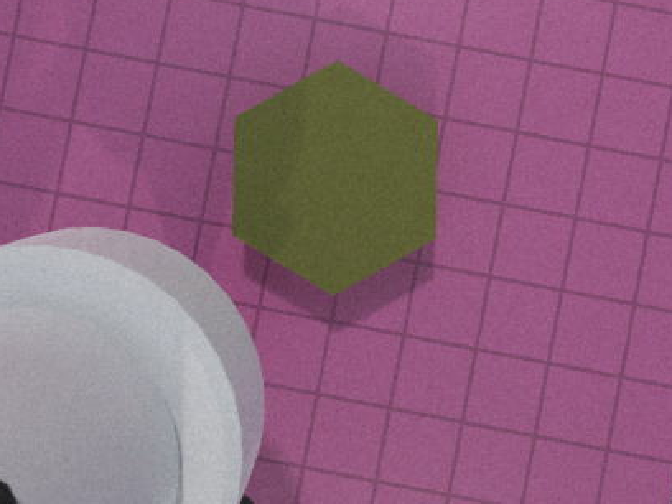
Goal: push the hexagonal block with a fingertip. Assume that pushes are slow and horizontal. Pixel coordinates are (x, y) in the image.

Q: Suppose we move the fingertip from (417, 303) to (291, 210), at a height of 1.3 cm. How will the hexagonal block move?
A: It slides, and turns clockwise by about 35° (seen from above).
